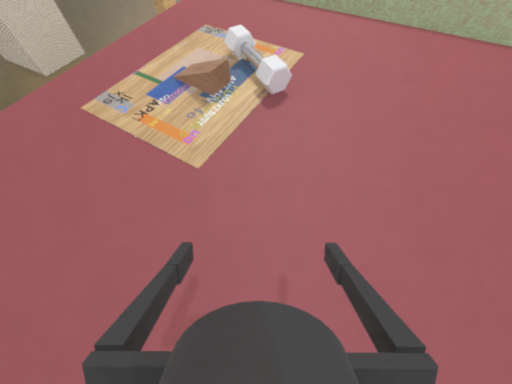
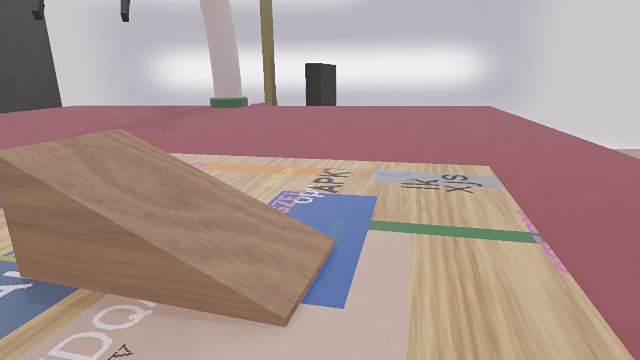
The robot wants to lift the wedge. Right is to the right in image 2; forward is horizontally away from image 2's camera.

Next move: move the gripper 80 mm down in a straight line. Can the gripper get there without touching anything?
Yes
